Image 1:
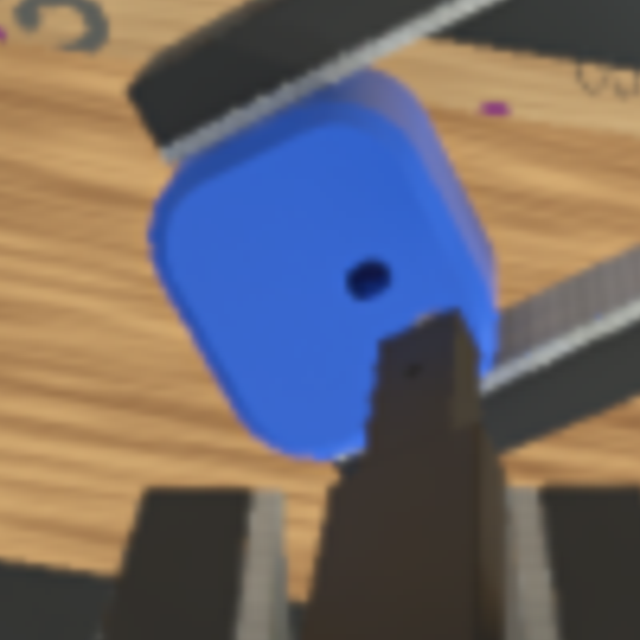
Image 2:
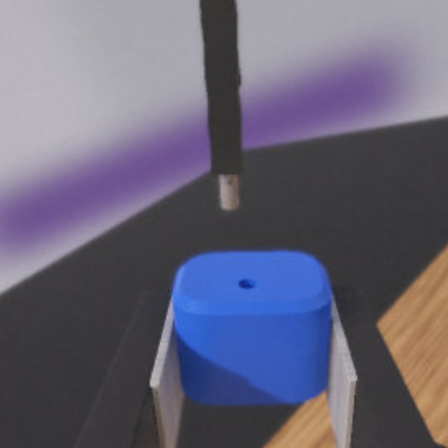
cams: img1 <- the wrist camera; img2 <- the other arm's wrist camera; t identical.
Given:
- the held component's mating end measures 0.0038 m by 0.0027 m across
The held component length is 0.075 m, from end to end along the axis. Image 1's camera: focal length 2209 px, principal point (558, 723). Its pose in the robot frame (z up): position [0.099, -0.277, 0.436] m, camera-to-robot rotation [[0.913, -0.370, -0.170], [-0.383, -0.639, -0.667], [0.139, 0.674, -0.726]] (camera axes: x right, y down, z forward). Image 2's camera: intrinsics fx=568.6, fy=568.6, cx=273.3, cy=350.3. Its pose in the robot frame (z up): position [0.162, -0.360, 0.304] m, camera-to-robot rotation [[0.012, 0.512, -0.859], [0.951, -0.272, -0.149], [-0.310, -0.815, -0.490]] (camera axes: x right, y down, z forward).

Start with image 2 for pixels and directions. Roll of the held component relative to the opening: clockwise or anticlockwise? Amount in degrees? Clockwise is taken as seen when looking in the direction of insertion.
Can't tell exactly from this view: probably between 12° clockwise and 21° anticlockwise. I'd look again from closer, or from another side.

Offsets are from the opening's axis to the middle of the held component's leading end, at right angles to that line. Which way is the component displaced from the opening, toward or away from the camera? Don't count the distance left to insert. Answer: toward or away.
toward

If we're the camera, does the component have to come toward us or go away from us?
away from us

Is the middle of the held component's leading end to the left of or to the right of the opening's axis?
Left

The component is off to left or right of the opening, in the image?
Left
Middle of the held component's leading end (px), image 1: (431, 327)
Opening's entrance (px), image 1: (367, 280)
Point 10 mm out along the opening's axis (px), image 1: (361, 310)
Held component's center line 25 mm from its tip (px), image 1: (423, 428)
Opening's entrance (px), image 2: (247, 283)
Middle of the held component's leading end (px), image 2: (230, 206)
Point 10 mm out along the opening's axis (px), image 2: (246, 231)
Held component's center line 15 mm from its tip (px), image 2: (224, 105)
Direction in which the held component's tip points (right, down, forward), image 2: [0.02, 0.85, 0.52]
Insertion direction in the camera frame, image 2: [0.00, 0.85, 0.52]
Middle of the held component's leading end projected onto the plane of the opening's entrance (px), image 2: (234, 297)
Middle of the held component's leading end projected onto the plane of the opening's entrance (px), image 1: (436, 276)
